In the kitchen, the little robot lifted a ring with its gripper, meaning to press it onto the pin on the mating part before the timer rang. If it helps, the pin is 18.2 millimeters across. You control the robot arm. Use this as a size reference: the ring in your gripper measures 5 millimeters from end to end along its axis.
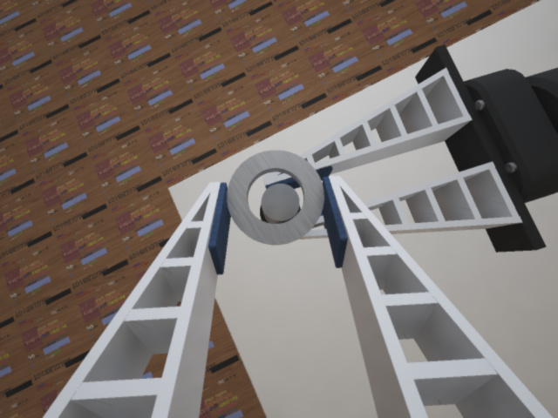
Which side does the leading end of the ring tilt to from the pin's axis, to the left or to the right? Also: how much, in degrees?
0 deg

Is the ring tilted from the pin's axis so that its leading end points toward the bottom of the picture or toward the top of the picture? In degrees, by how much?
0 deg

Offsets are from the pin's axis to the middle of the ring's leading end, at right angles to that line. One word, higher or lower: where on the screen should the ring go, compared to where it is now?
higher

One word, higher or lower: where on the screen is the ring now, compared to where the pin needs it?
lower
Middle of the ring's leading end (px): (275, 198)
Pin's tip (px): (280, 202)
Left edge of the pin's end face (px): (261, 202)
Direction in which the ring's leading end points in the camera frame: [0.00, 0.20, 0.98]
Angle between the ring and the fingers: 53 deg
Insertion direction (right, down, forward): [0.00, 0.20, 0.98]

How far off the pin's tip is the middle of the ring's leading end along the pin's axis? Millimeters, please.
Hard to tell when looking along the axis: about 1 to 15 mm. A side view would settle it.
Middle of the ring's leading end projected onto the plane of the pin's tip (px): (276, 205)
